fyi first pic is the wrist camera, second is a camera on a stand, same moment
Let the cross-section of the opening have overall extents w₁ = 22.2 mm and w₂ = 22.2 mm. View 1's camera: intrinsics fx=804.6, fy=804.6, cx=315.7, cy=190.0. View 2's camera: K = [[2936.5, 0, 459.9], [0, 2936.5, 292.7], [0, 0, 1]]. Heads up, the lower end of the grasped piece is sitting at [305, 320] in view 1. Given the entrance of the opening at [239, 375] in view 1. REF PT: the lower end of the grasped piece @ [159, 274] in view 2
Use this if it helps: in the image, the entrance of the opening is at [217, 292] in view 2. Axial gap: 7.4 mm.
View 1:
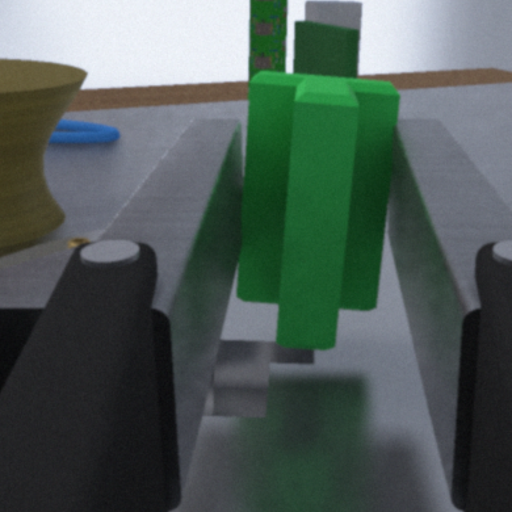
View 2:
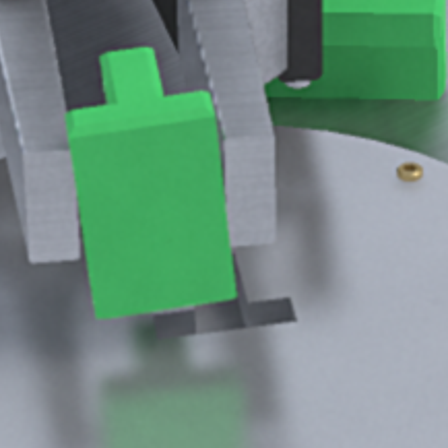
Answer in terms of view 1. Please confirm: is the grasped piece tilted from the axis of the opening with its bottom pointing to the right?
No
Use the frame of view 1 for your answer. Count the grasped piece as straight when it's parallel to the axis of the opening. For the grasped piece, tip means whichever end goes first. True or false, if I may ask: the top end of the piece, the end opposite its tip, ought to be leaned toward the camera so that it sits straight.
True
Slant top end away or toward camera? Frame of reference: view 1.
toward
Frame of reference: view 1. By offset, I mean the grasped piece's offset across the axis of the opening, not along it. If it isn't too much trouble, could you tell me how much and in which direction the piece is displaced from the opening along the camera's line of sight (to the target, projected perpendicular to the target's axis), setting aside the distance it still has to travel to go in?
3.6 mm away from the camera
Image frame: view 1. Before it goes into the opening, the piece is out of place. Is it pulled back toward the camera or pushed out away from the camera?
Pushed out
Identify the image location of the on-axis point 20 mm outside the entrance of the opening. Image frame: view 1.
[242, 248]
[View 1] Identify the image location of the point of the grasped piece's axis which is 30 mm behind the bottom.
[323, 123]
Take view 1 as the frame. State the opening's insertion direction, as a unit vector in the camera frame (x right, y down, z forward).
[-0.04, 0.96, 0.28]
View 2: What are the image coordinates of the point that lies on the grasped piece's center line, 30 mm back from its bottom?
[137, 113]
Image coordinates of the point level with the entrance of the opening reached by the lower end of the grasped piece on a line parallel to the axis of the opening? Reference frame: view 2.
[162, 313]
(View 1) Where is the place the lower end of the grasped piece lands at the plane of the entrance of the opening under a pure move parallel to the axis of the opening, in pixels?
[303, 364]
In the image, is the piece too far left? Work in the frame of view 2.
Yes
